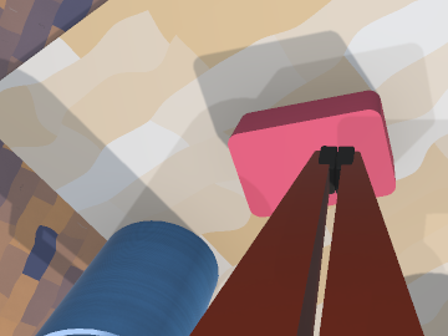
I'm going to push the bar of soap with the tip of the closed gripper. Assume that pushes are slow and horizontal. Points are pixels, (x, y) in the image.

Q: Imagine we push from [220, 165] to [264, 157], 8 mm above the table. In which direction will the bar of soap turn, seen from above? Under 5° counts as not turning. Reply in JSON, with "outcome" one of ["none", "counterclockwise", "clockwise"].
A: {"outcome": "none"}
